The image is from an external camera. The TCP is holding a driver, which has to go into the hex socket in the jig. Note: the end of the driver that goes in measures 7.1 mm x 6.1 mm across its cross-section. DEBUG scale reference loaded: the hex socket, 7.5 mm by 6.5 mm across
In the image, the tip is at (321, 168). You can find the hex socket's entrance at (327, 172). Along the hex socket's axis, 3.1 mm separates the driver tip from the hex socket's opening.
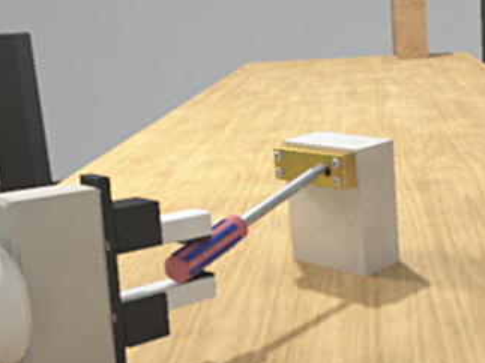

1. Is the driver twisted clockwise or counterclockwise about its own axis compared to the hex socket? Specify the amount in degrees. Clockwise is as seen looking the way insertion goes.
Can't tell exactly from this view: probably between 10.0° clockwise and 36.0° counterclockwise. A closer look or another angle would help.

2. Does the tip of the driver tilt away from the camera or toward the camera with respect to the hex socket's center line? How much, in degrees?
7.6° away

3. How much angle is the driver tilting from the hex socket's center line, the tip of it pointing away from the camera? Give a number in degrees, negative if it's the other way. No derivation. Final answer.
+7.6

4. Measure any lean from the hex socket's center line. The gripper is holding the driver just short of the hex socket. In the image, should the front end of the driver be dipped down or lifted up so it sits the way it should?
down

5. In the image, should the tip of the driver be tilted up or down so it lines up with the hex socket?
down
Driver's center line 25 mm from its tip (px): (299, 183)
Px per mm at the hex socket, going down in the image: 1.6
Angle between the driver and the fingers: 20.0°
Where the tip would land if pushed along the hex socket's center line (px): (325, 167)
